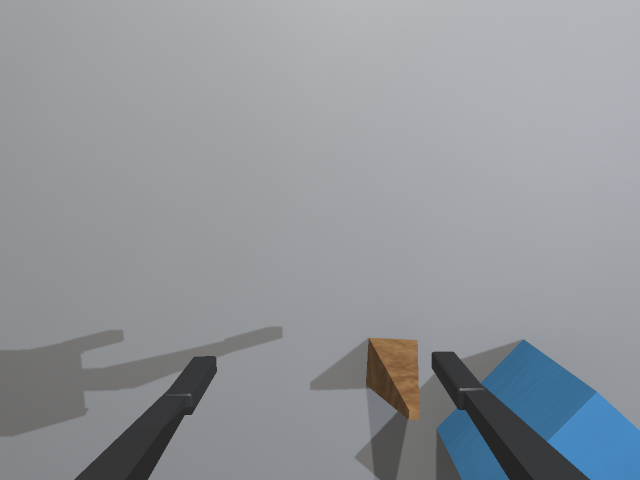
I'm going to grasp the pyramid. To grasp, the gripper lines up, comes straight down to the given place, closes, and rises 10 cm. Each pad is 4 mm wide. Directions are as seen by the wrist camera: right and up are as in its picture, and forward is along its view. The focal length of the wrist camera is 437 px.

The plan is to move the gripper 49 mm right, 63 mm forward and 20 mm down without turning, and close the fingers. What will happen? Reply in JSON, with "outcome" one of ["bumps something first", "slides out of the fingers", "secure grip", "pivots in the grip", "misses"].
{"outcome": "misses"}
